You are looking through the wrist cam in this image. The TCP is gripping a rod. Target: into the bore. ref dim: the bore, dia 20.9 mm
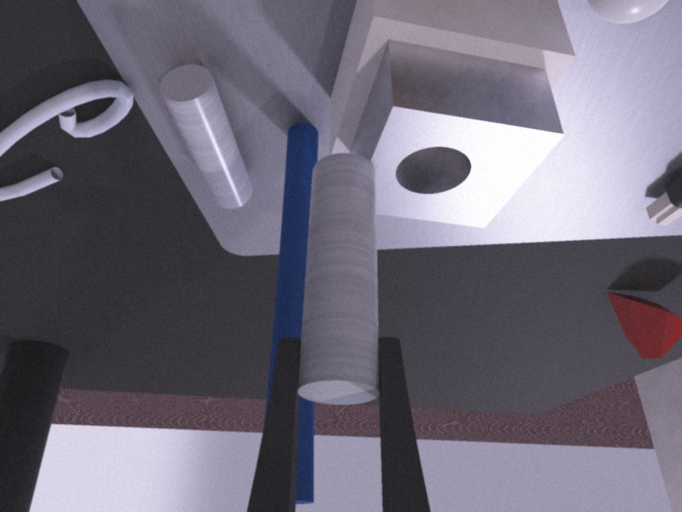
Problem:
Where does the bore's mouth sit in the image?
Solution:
x=433, y=171
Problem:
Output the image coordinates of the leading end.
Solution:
x=344, y=174
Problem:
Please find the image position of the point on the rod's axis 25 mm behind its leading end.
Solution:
x=342, y=251
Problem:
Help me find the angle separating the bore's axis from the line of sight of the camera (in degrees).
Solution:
52
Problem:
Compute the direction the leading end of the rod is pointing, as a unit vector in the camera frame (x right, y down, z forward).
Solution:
[0.02, -0.85, 0.52]
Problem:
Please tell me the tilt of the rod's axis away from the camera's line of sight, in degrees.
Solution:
50
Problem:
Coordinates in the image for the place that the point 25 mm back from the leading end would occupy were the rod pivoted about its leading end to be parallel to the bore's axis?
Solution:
x=344, y=253
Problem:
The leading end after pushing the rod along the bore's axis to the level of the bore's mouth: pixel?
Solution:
x=344, y=173
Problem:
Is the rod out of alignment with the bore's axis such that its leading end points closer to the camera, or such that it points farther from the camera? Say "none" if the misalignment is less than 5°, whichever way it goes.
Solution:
none
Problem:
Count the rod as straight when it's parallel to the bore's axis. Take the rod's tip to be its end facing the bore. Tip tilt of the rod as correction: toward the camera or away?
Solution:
As correction, the tip should be tilted 2° toward the camera.
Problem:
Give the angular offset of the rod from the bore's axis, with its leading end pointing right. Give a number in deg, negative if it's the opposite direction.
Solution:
1
